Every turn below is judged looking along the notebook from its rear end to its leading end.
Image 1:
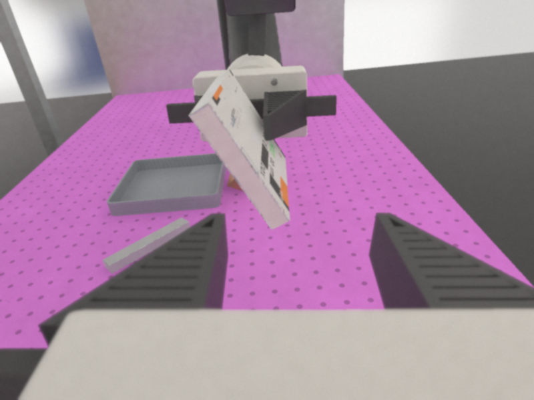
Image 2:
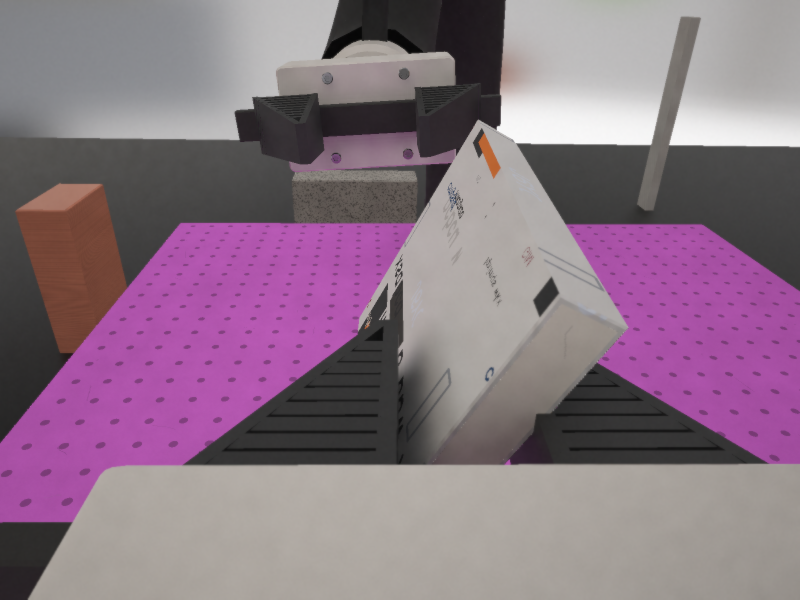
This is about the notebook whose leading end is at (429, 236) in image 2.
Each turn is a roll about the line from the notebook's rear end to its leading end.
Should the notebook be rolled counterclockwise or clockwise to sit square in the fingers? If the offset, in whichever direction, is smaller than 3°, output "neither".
Counterclockwise
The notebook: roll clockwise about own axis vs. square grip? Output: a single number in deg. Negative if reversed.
29
